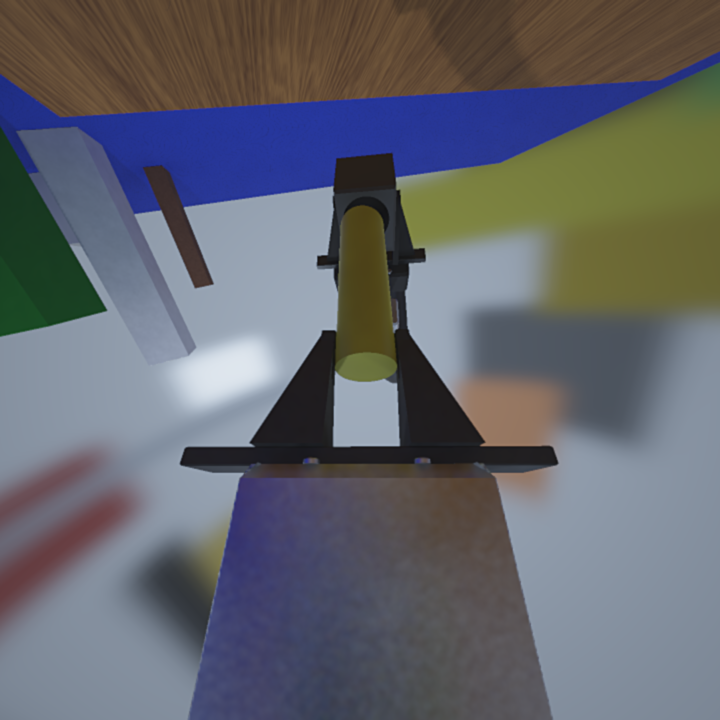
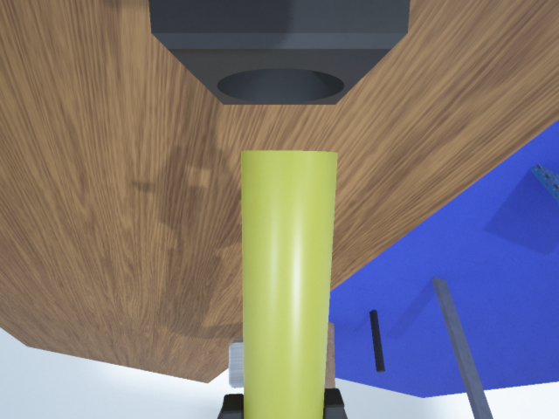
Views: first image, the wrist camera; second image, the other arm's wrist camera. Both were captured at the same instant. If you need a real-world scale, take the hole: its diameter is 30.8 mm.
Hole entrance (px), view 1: [366, 220]
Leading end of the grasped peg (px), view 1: [362, 227]
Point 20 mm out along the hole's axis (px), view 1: [366, 239]
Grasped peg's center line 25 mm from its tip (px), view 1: [362, 254]
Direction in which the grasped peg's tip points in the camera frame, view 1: [-0.01, -0.87, 0.50]
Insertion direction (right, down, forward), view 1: [0.00, -0.87, 0.50]
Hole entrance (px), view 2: [280, 89]
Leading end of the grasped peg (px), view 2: [289, 152]
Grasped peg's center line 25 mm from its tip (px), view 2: [287, 238]
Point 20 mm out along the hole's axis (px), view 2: [280, 171]
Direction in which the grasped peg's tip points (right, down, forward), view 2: [0.02, -0.98, -0.18]
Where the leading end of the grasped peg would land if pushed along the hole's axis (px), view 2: [289, 94]
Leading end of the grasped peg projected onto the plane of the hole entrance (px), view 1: [362, 213]
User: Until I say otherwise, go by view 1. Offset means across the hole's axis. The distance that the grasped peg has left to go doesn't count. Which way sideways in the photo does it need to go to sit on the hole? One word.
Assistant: right
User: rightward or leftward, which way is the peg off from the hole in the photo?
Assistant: leftward
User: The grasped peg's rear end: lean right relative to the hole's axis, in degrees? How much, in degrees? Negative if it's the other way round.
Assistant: +1
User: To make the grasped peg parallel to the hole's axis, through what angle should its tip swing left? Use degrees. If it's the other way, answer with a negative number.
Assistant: -1
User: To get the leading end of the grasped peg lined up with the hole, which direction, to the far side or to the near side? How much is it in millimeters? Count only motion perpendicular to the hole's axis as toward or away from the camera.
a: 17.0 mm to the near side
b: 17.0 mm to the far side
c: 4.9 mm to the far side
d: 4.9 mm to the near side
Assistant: c
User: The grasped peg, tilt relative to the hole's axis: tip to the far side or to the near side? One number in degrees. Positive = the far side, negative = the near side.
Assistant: 0
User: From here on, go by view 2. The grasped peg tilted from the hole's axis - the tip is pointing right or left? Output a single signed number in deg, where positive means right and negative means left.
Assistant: +1
